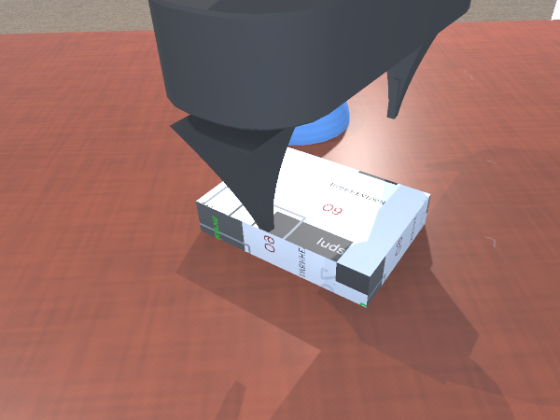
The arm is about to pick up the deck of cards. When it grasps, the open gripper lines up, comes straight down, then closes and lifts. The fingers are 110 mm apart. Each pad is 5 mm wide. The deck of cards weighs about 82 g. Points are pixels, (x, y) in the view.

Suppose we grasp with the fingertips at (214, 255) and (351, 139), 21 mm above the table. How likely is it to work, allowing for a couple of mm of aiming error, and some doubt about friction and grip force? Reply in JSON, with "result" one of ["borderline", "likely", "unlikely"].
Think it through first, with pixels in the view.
Way in: clear.
Between the pads: nothing. They close 3 mm short of it.
Answer: {"result": "unlikely"}
